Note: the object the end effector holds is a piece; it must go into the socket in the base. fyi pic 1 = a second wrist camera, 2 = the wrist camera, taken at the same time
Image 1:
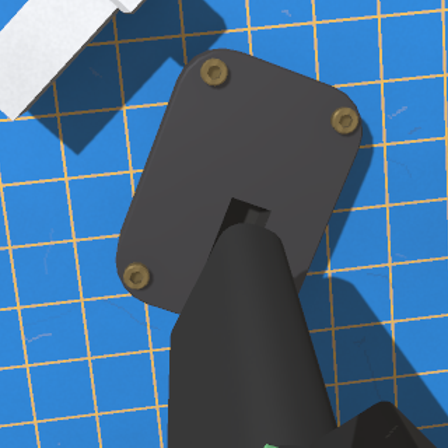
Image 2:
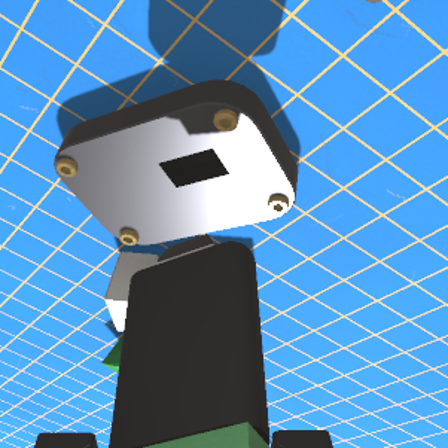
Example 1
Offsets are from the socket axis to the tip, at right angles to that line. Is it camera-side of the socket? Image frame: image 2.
No.

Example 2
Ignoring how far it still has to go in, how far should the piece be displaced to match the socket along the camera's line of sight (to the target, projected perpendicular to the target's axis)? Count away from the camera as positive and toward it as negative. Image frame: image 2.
-4 mm

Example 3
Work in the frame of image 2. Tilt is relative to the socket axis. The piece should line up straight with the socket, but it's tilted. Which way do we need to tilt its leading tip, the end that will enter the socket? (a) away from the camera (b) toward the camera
b

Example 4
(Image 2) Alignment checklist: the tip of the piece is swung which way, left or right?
left

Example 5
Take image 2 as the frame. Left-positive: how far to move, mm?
4 mm

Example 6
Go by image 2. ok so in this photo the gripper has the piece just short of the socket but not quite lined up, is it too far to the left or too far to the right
too far to the right
